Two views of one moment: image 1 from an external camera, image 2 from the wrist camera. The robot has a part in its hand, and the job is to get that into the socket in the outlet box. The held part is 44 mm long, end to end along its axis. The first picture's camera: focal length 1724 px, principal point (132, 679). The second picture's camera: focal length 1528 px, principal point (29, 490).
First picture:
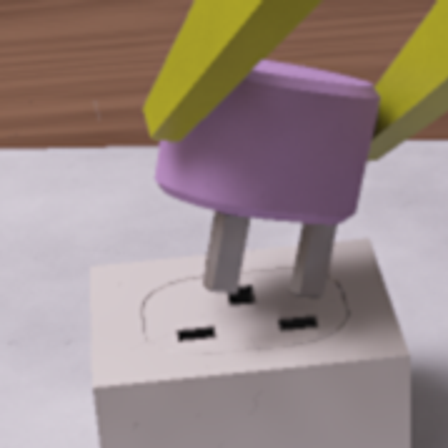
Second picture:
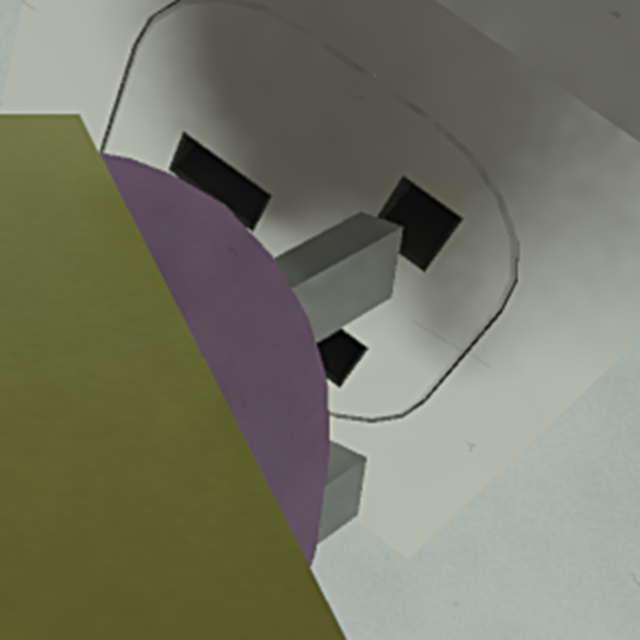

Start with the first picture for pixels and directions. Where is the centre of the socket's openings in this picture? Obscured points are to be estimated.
(243, 309)
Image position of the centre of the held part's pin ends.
(239, 282)
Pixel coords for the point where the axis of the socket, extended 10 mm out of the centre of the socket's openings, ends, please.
(240, 266)
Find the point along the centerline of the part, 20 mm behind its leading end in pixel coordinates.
(256, 187)
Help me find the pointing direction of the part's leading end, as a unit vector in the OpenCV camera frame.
[-0.16, 0.90, 0.40]
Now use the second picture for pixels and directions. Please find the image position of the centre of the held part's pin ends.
(274, 330)
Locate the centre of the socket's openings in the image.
(284, 230)
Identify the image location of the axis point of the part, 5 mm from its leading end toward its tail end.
(238, 350)
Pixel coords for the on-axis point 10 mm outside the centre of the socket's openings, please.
(223, 300)
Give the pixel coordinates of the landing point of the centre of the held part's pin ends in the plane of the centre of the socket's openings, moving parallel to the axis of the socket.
(326, 268)
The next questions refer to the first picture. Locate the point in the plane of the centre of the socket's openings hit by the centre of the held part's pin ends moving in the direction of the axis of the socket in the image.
(241, 320)
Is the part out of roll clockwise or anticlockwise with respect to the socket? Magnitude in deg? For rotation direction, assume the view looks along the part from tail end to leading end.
anticlockwise, 27°
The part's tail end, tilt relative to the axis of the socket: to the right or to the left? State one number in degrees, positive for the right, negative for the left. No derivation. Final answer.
14
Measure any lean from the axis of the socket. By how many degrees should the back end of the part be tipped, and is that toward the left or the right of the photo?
14°, toward the left.
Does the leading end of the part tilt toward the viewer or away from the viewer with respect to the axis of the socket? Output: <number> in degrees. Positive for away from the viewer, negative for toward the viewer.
-14
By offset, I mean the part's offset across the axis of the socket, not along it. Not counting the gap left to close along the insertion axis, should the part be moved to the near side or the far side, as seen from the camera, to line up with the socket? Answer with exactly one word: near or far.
far
